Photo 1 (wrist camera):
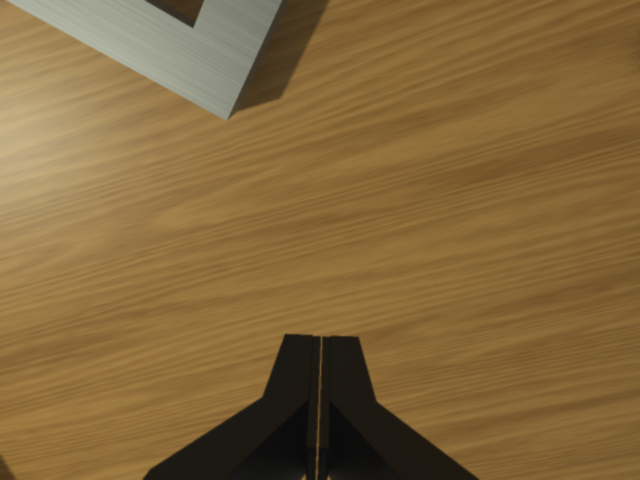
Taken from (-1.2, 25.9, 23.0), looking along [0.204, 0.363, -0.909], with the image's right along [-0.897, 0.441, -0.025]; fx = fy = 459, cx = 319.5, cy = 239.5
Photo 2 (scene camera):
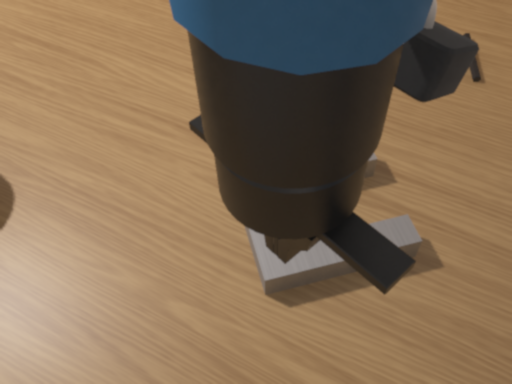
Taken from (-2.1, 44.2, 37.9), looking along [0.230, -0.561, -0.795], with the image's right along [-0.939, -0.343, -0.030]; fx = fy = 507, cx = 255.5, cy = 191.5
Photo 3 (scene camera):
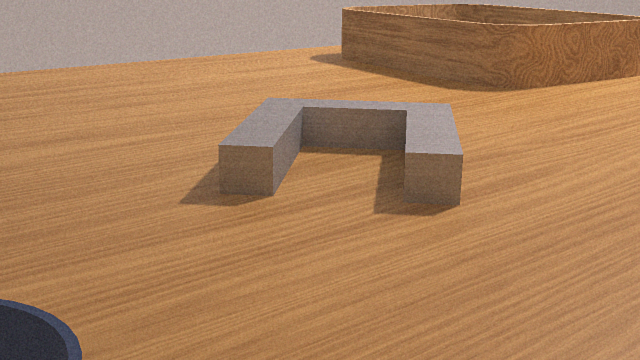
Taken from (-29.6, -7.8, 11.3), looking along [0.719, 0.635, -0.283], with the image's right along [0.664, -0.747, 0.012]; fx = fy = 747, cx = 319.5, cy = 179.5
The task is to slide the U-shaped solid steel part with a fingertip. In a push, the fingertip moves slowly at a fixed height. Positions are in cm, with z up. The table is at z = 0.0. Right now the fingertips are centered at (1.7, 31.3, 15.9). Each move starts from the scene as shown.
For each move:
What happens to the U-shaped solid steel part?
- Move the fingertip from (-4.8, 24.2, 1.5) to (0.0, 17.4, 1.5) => It slides, and turns counterclockwise by about 30° (seen from above).
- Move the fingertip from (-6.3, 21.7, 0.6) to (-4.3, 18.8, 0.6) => It slides, and turns counterclockwise by about 15° (seen from above).
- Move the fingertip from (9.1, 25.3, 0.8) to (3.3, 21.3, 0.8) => It slides, and turns counterclockwise by about 20° (seen from above).
